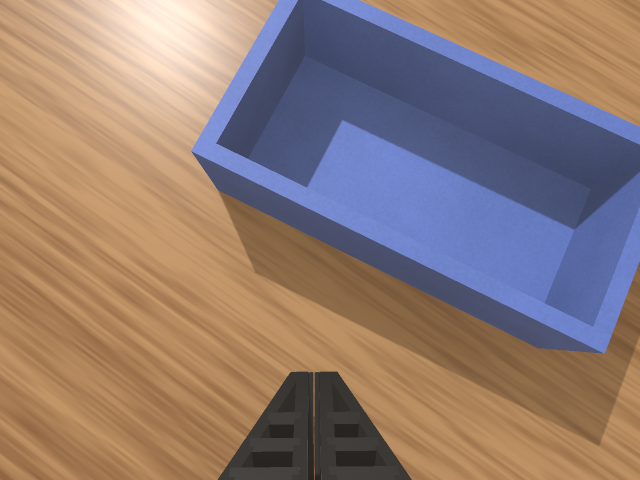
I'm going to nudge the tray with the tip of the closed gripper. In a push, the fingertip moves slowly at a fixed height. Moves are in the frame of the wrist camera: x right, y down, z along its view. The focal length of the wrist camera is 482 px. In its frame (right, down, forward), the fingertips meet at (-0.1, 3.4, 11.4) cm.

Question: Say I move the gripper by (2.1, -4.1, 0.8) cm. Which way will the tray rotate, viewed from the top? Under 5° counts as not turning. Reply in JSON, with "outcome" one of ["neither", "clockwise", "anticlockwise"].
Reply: {"outcome": "neither"}

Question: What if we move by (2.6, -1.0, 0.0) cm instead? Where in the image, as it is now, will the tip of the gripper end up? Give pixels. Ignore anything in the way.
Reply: (424, 343)

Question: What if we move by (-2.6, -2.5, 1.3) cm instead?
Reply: (215, 276)
